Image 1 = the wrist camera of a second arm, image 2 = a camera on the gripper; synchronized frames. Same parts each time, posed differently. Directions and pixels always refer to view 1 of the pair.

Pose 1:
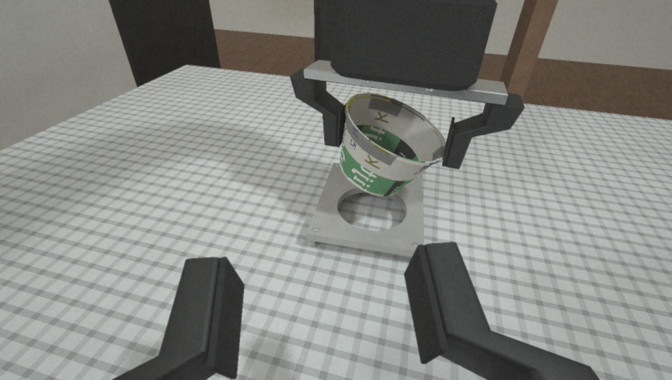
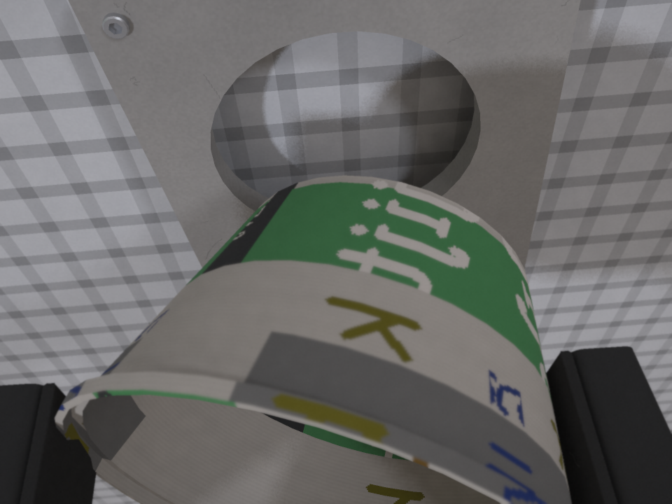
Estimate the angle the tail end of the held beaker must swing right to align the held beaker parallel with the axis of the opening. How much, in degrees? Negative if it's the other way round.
-20
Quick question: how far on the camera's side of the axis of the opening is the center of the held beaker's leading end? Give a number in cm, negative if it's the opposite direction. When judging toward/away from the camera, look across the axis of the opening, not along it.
-0.04
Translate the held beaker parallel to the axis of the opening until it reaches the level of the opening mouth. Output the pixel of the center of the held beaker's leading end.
(367, 205)

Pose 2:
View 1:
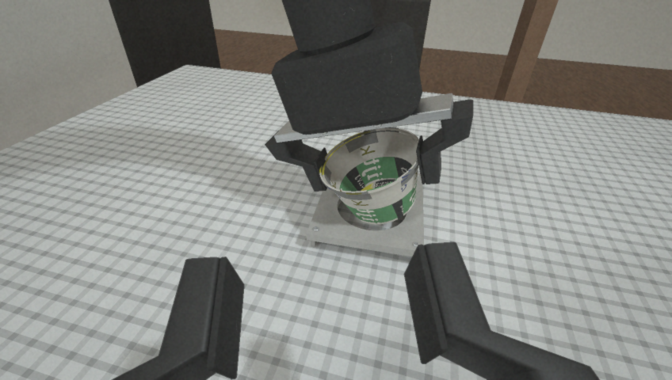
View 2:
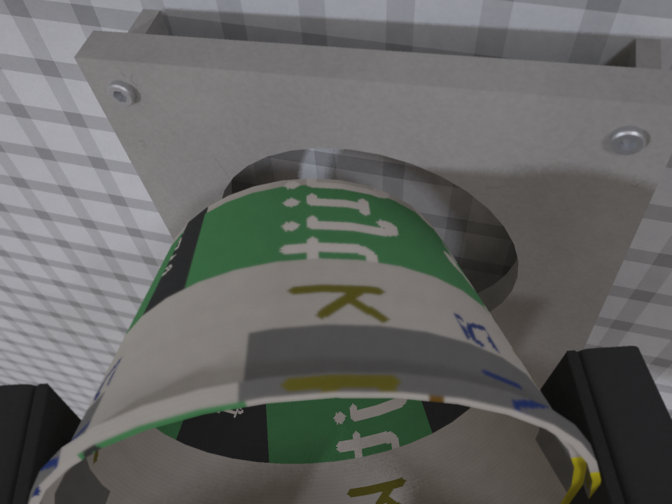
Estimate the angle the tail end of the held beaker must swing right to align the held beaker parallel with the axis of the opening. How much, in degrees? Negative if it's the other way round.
19
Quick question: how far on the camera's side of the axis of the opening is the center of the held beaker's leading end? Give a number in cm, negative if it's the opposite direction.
0.14
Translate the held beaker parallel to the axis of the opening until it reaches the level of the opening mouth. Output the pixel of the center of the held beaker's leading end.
(381, 209)

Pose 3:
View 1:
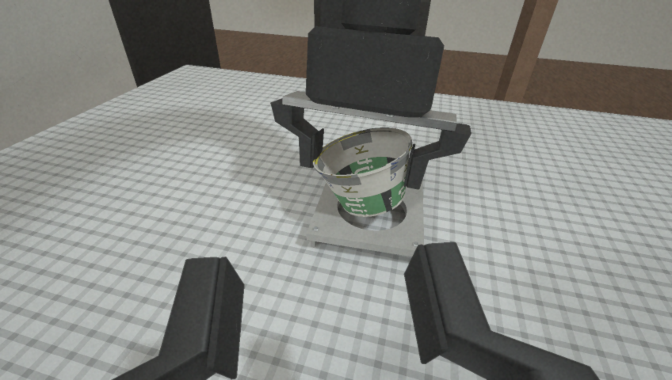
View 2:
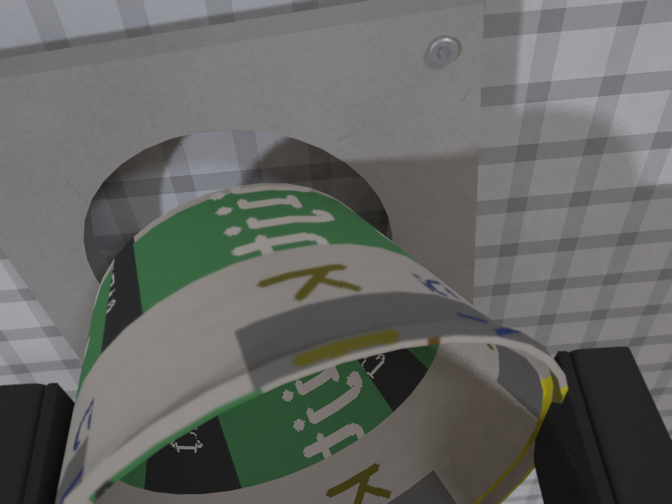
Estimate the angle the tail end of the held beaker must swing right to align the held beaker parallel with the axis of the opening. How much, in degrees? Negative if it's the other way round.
17
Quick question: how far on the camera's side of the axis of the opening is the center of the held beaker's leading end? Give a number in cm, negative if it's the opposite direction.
-0.24
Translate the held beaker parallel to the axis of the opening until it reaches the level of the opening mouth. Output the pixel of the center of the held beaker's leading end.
(372, 204)

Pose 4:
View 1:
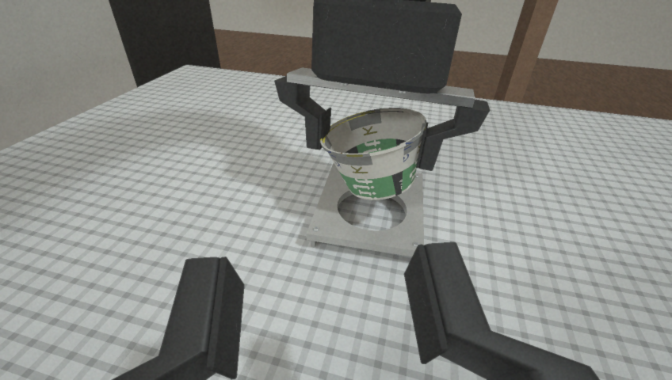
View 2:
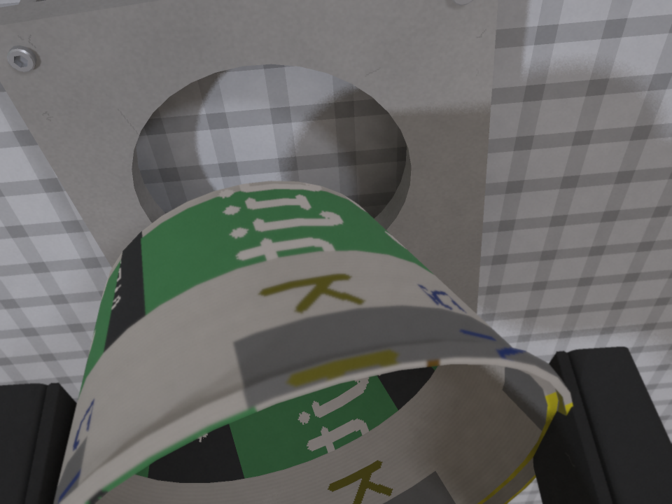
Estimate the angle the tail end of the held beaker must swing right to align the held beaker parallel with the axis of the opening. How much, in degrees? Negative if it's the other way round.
15
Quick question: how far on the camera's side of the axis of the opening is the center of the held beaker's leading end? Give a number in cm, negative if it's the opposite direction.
-0.12
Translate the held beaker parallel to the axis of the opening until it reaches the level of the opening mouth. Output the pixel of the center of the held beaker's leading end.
(377, 206)
